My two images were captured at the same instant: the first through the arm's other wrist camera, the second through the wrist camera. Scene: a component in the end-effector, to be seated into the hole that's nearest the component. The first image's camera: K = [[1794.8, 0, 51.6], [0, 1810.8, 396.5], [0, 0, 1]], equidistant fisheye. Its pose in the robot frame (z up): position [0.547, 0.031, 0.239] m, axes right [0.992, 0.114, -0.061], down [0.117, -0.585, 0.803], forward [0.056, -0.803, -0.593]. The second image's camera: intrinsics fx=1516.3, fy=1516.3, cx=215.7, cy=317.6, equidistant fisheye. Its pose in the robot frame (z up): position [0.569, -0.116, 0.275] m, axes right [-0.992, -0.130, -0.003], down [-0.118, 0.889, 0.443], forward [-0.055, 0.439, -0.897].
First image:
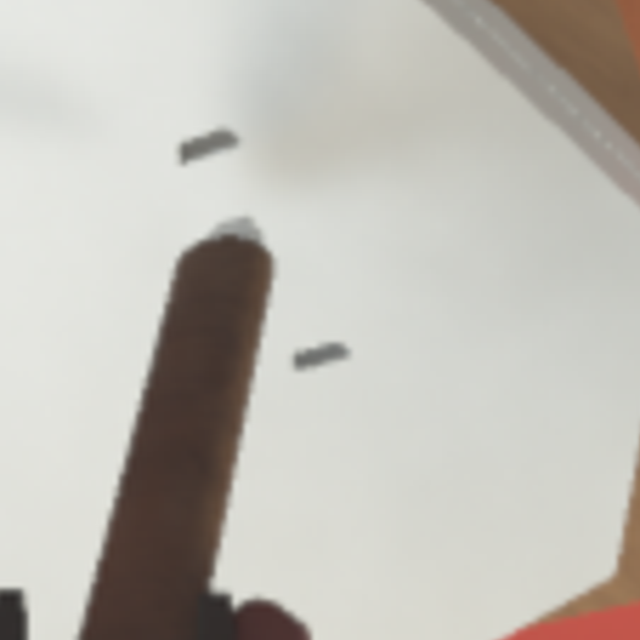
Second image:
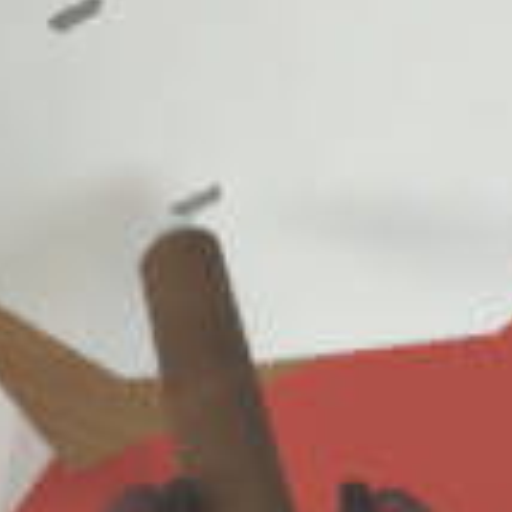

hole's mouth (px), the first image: (205, 145)
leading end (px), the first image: (235, 223)
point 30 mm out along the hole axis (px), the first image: (162, 426)
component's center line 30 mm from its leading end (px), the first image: (165, 527)
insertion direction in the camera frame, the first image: [0.15, -0.68, 0.72]
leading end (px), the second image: (172, 225)
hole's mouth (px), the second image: (198, 203)
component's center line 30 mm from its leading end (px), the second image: (224, 444)
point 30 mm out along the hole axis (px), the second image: (229, 409)
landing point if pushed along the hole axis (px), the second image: (167, 187)
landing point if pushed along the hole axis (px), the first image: (241, 170)

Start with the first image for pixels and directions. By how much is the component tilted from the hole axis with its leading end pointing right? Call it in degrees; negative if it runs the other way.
4

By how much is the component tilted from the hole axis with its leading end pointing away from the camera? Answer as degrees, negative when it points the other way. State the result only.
-1

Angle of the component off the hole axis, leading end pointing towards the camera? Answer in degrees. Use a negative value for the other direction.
1

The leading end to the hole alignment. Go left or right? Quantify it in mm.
left, 3 mm

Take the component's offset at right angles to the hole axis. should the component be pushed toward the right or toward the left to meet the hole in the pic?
toward the left

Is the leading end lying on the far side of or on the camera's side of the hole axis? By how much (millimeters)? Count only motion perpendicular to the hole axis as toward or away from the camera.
far side, 2 mm

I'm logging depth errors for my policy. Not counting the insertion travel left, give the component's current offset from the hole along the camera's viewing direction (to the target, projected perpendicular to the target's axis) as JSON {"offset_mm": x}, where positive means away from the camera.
{"offset_mm": 2}

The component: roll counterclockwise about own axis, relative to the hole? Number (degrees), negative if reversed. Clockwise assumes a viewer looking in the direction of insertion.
2
